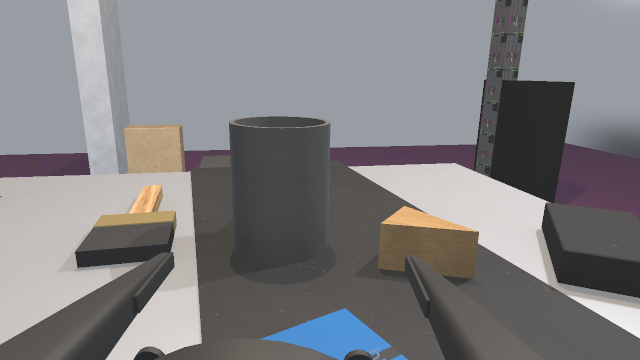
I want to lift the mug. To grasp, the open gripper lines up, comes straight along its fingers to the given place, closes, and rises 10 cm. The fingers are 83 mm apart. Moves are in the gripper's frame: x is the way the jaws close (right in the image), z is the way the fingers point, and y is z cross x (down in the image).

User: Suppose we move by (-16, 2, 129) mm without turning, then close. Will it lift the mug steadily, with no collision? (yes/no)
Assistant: no
